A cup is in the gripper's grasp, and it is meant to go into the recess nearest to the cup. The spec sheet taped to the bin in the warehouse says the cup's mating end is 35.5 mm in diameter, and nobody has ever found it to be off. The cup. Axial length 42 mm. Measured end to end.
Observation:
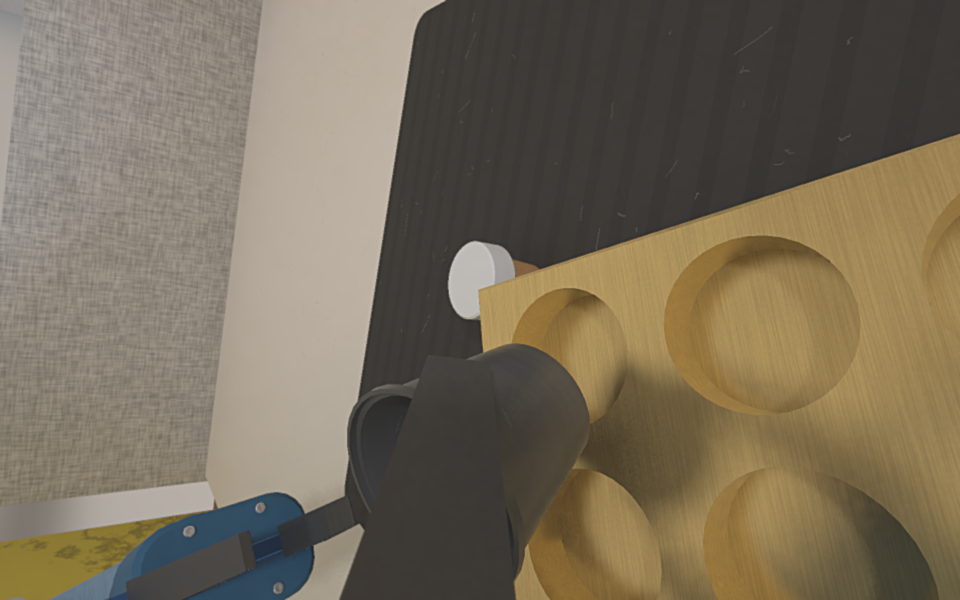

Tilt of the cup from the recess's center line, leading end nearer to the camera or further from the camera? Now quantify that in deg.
further, 1°
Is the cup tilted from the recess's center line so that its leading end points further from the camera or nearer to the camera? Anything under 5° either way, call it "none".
none
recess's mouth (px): (563, 356)
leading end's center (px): (529, 404)
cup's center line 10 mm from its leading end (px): (508, 422)
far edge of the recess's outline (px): (510, 358)
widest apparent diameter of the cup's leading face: 135 px
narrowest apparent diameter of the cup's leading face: 94 px
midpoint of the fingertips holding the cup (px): (446, 459)
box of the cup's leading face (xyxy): [478, 343, 590, 464]
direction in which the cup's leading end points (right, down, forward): [0.61, -0.29, 0.74]
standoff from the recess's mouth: 1.62 cm
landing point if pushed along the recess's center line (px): (564, 403)
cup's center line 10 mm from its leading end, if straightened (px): (505, 406)
